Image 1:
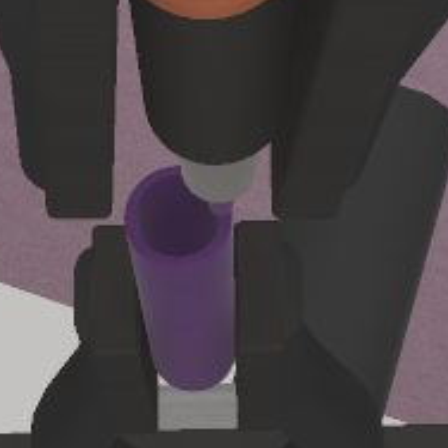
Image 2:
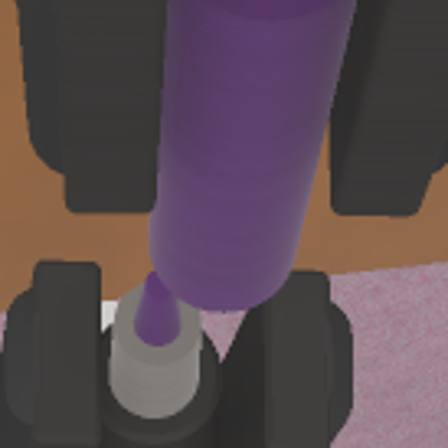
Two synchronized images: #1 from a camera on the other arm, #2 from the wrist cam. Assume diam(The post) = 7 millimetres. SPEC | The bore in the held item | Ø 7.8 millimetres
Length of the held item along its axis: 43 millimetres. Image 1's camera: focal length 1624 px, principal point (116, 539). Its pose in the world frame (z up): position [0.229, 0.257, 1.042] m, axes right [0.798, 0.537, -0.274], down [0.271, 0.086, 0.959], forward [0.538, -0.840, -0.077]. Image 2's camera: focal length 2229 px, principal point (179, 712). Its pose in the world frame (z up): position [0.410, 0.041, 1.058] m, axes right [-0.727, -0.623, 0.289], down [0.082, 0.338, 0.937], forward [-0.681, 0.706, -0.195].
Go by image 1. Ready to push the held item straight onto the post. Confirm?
No. Shift the held item 4 mm right and 1 mm closer to the camera. Then guide it straight on.
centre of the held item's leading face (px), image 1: (178, 215)
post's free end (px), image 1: (221, 204)
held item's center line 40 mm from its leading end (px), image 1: (192, 343)
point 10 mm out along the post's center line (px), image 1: (223, 244)
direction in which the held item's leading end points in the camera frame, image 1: [-0.08, -0.17, -0.98]
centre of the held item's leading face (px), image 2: (222, 243)
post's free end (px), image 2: (160, 284)
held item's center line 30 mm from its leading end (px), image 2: (251, 43)
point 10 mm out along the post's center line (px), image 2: (163, 231)
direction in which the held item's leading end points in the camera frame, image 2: [-0.03, 0.15, 0.99]
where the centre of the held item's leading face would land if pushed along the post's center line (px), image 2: (218, 269)
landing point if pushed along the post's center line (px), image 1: (175, 194)
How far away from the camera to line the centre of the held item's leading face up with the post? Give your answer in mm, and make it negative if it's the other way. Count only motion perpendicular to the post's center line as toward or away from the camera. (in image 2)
-1
